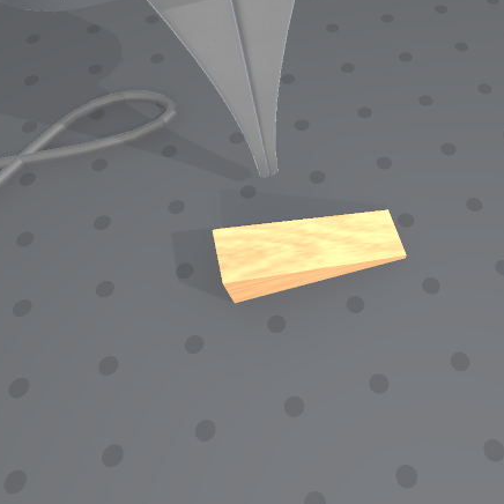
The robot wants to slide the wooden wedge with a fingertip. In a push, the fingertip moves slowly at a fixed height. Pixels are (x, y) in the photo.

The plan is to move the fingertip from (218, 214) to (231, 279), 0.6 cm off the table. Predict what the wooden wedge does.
It slides, and turns counterclockwise by about 25° (seen from above).
